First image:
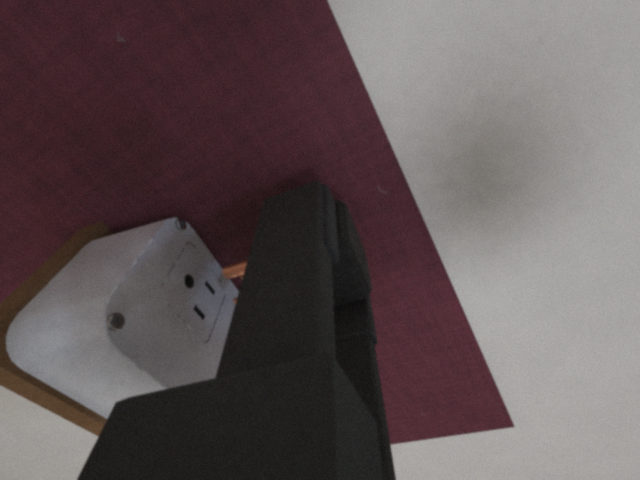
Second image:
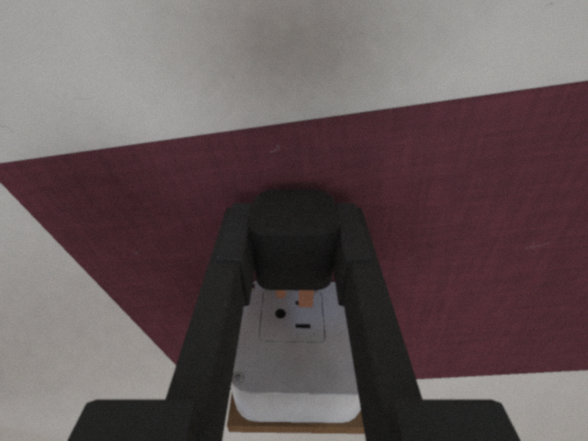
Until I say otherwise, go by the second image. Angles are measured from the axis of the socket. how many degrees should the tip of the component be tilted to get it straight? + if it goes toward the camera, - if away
-3°
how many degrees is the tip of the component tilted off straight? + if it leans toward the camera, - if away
+3°
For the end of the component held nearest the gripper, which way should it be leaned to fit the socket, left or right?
right
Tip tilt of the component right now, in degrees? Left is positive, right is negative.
-3°
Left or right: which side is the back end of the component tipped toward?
Left
